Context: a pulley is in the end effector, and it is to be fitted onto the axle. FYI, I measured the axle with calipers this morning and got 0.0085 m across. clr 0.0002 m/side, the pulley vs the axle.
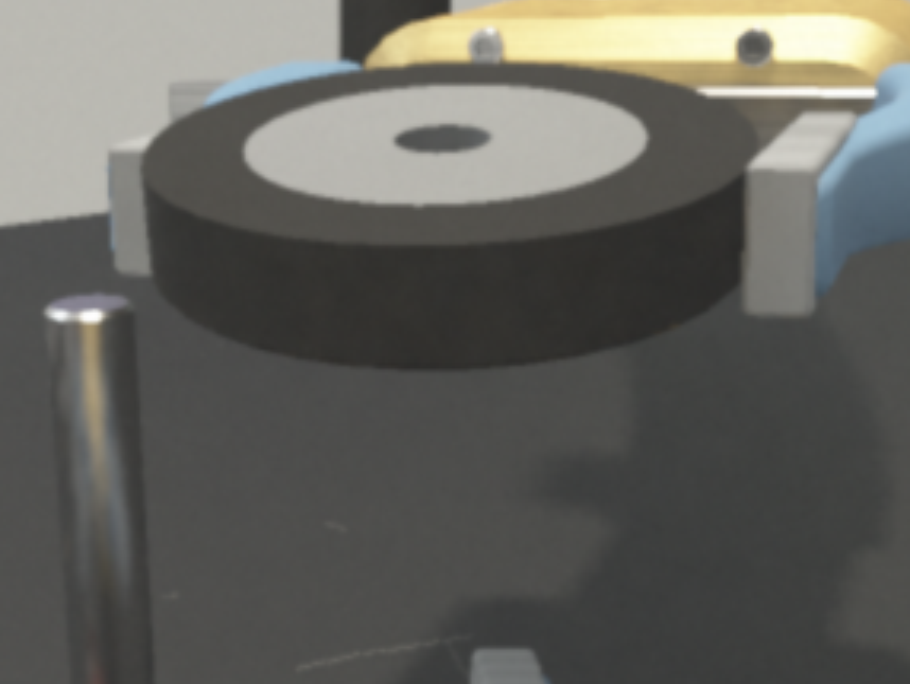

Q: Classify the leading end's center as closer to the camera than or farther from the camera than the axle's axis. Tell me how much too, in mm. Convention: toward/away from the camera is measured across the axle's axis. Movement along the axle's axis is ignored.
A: 2.3 mm closer
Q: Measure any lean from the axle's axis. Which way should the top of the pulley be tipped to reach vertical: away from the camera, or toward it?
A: away
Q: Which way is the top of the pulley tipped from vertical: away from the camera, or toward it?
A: toward
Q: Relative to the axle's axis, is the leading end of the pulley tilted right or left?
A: right
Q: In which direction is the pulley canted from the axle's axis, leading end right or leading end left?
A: right
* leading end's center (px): (445, 250)
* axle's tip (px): (89, 303)
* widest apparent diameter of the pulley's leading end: 599 px
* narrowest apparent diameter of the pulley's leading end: 214 px
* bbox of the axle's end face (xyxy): [50, 295, 127, 313]
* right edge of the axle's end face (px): (127, 302)
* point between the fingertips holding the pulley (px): (429, 225)
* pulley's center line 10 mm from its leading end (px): (442, 147)
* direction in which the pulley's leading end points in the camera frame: [0.07, 0.93, 0.37]
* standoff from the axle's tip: 4.4 mm
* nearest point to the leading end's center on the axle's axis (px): (86, 259)
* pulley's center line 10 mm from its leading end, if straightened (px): (444, 143)
